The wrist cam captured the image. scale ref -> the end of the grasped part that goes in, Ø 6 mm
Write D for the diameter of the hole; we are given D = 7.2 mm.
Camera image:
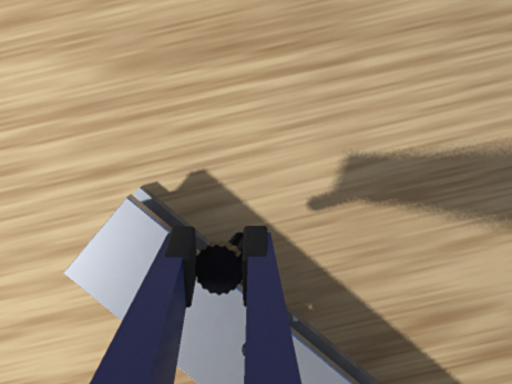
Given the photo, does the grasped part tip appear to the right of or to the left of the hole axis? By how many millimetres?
6.0 mm left

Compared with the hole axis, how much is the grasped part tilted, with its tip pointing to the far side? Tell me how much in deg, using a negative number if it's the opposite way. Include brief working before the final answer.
Tip at (240, 240)
20 mm back along its center line: (225, 259)
If it were straight, that would be at (238, 259)
The difference has a component of 0.8 px to the far side
At about 3.32 px/mm, that's 0.8 / 3.32 = 0.2 mm
Its tail end leans asin(0.2 / 20) = 1° that way, so its tip points to the near side
Answer: -1

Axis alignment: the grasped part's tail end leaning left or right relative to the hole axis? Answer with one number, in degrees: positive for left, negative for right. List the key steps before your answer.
Tip at (240, 240)
20 mm back along its center line: (225, 259)
If it were straight, that would be at (238, 259)
The difference has a component of 12.3 px left
At about 3.35 px/mm, that's 12.3 / 3.35 = 3.7 mm
Its tail end leans asin(3.7 / 20) = 11° that way, so its tip points right
Answer: 11

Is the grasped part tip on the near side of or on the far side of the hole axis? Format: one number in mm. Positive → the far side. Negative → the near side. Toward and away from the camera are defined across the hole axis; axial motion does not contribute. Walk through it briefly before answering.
Tip at (240, 240), hole at (251, 349)
Gap along the axis ≈ 2.4 mm
Pushed straight in, it lands at (240, 238)
Its miss has a component of 111.0 px to the near side
Scale that way ≈ 2.85 px/mm
Offset = 111.0 / 2.85 = 38.9 mm
Answer: -38.9
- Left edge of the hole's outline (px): (241, 349)
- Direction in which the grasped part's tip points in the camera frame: [0.18, -0.03, 0.98]
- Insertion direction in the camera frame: [0.00, -0.03, 1.00]
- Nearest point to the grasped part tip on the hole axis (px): (251, 353)
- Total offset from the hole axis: 39.3 mm
